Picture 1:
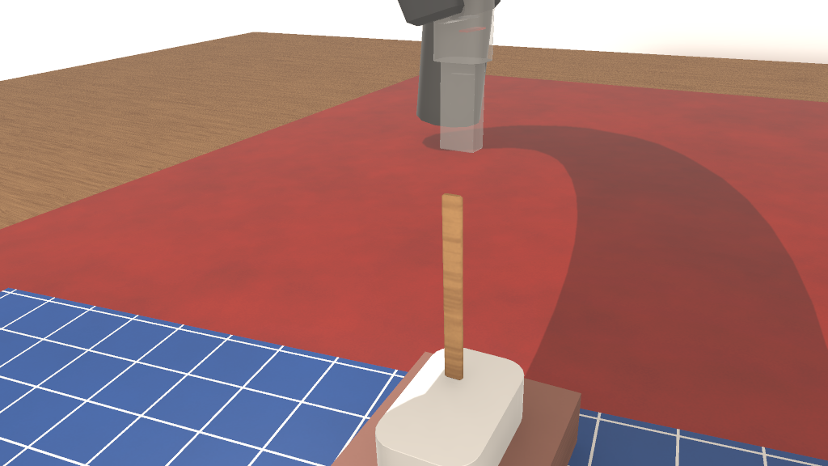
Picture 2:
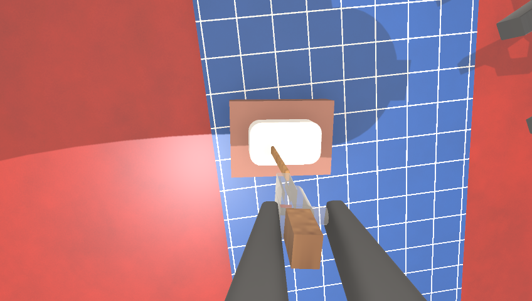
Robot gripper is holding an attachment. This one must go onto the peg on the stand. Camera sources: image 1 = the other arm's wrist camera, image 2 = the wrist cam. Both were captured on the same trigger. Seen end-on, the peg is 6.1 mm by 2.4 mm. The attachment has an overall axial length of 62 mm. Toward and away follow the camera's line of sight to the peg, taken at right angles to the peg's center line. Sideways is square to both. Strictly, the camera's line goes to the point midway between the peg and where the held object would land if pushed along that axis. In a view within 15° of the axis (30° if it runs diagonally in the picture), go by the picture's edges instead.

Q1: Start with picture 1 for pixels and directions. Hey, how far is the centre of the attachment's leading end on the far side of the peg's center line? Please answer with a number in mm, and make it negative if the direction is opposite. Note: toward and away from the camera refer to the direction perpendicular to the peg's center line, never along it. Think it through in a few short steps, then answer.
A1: Picture 1: leading end at (461, 148), peg at (452, 194)
Picture 2: leading end at (282, 182), peg at (287, 176)
Let g be the gap along the axis, d the offset away from picture 1's camera, and s the offset to the right in picture 1
s ≈ 2.6 mm
In picture 1 it looks 12.6 mm out along the axis: 0.93 g + 0.37 d = 12.6
In picture 2 it looks -3.9 mm across the axis (right is positive): -0.99 d + 0.1 s = -3.9
Solving: g = 11.9 mm, d = 4.2 mm
Answer: 4.2

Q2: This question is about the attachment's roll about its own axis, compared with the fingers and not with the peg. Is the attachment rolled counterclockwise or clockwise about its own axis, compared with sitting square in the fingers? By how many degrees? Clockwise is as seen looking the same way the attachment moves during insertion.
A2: clockwise, 4 deg

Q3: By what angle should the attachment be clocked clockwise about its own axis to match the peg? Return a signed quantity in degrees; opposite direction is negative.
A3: -4

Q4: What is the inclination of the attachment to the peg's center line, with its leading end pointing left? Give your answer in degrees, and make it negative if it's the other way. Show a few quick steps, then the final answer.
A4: Leading end at (461, 148)
30 mm back along its center line: (463, 34)
If it were straight, that would be at (460, 34)
The difference has a component of 2.7 px right
At about 3.94 px/mm, that's 2.7 / 3.94 = 0.7 mm
Its tail end leans asin(0.7 / 30) = 1° that way, so its leading end points left
Answer: 1

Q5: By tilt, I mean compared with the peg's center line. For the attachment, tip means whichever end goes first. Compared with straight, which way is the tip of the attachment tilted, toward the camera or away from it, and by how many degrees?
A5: Toward the camera, 2°

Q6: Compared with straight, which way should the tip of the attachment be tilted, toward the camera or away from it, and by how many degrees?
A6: Away from the camera, 2°
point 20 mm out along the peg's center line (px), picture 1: (451, 123)
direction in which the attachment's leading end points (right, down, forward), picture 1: [0.01, 0.92, 0.38]
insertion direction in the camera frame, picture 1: [0.03, 0.91, 0.42]
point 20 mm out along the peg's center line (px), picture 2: (295, 189)
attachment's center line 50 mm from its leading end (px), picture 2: (300, 232)
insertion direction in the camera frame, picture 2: [-0.10, -0.22, 0.97]
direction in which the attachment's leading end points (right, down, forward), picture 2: [-0.05, -0.22, 0.97]
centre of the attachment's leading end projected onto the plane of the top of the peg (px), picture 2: (278, 175)
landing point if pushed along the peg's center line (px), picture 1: (461, 189)

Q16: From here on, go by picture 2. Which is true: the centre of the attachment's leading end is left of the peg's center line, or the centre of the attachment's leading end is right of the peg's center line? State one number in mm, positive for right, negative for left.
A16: -4.0

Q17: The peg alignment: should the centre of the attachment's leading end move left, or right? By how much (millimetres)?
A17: right, 4.0 mm
